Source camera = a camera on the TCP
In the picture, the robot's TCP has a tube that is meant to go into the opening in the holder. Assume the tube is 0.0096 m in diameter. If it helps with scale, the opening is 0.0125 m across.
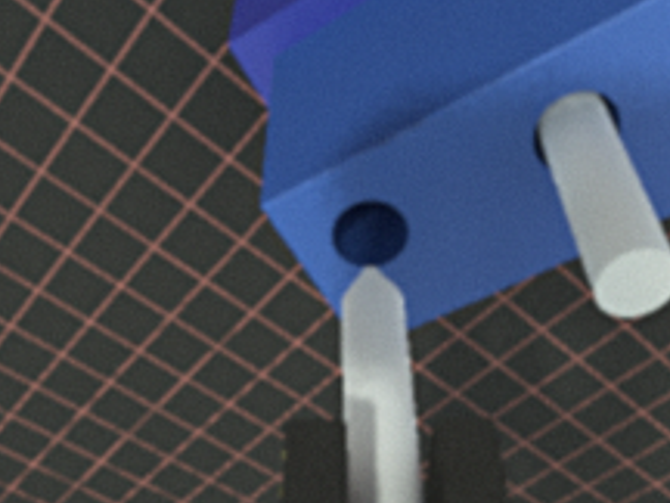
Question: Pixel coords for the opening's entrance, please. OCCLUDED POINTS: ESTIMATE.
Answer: (370, 235)
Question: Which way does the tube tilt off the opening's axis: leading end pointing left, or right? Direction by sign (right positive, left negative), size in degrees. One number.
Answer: 0
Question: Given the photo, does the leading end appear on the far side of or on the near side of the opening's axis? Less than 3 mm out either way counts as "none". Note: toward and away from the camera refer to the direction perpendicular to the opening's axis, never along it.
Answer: far side
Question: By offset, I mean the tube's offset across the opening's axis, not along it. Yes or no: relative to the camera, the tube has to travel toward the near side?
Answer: Yes
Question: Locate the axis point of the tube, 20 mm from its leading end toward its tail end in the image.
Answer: (375, 352)
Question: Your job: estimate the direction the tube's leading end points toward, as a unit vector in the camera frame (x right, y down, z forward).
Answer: [0.02, -0.74, 0.68]
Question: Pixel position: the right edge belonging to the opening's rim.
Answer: (409, 231)
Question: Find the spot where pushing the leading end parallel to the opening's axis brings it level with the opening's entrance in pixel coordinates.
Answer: (370, 266)
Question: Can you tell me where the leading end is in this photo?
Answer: (370, 272)
